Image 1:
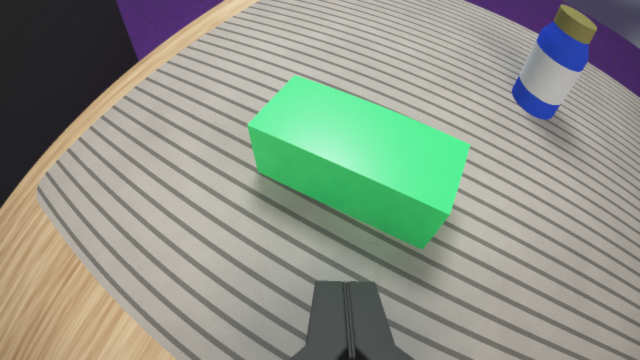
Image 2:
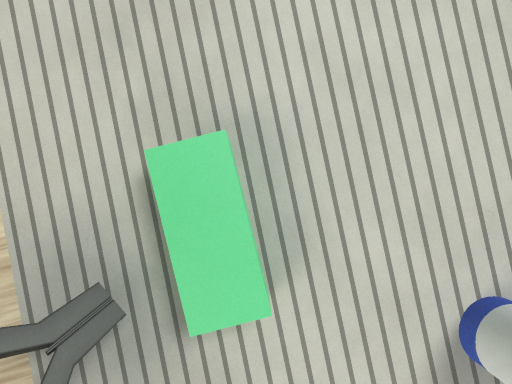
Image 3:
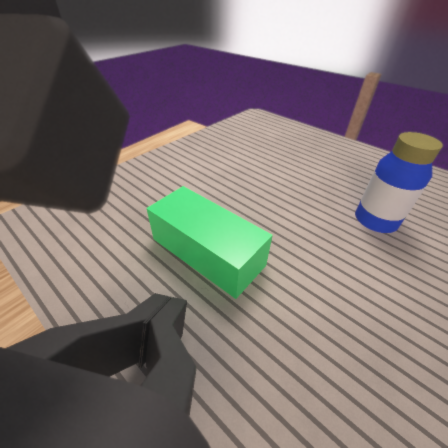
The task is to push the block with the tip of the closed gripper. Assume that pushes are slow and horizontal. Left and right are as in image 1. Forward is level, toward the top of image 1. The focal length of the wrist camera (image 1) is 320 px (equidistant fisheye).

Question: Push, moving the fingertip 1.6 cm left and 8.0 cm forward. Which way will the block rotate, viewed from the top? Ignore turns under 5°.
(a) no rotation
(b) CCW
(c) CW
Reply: c
